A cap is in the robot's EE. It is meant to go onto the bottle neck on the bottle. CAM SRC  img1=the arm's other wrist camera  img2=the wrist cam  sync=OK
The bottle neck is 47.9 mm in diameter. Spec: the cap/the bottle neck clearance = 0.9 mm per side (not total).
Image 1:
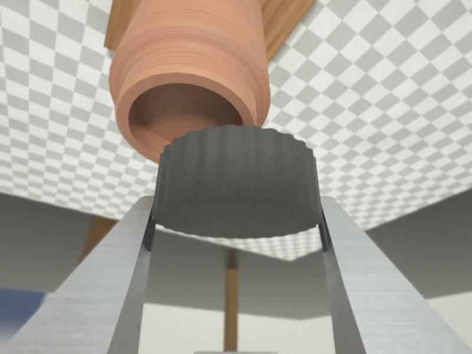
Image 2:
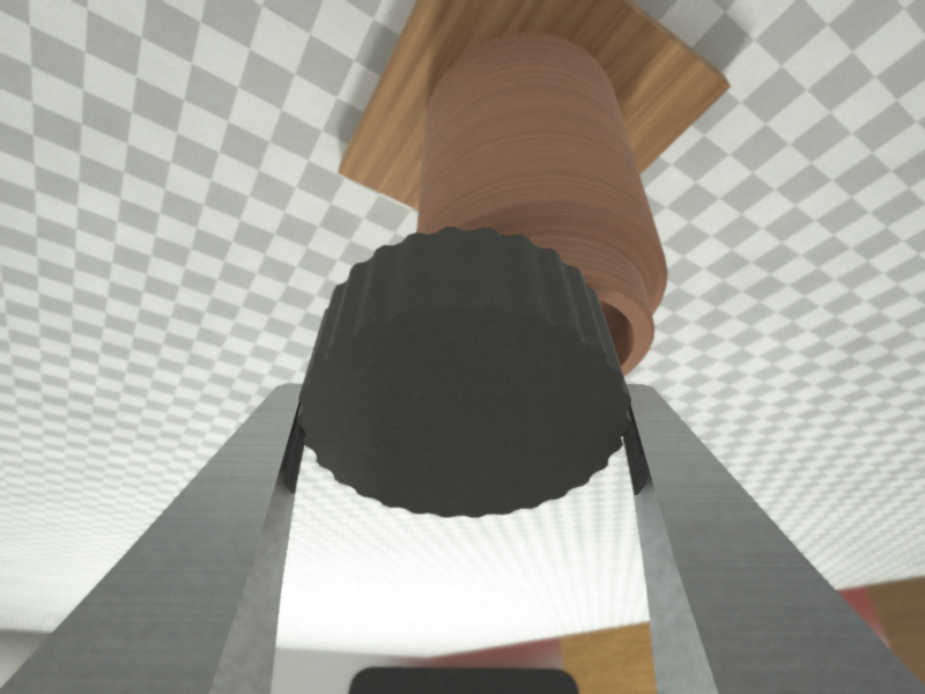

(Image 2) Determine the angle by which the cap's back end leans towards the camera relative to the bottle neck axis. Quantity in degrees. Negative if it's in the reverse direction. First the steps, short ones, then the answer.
If it were straight, the cap would be seen about 55° from end-on
It's seen about 43° from end-on
Its back end leans 55 - 43 = 12° closer to the camera, so its leading end points farther from the camera
So: 12
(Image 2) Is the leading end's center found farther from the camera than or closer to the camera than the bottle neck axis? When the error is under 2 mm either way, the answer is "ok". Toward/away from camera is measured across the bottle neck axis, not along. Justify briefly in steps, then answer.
Image 2: leading end at (463, 350), bottle neck at (542, 351)
Image 1: leading end at (237, 168), bottle neck at (187, 132)
Let g be the gap along the axis, d the offset away from image 2's camera, and s the offset to the right in image 2
s ≈ -16.0 mm
In image 2 it looks -1.7 mm out along the axis: 0.82 g + 0.57 d + 0.05 s = -1.7
In image 1 it looks 9.4 mm out along the axis: 0.72 g - 0.65 d + 0.24 s = 9.4
Solving: g = 7.4 mm, d = -12.2 mm
So: closer
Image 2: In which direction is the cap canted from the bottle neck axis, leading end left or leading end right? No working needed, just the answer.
left
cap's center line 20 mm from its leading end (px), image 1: (236, 222)
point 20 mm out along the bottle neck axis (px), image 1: (180, 180)
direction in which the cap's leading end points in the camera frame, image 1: [0.01, -0.92, 0.40]
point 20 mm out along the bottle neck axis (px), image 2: (550, 435)
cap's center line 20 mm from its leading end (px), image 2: (464, 432)
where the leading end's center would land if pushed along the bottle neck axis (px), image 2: (463, 321)
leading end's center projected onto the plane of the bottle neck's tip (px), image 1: (237, 152)
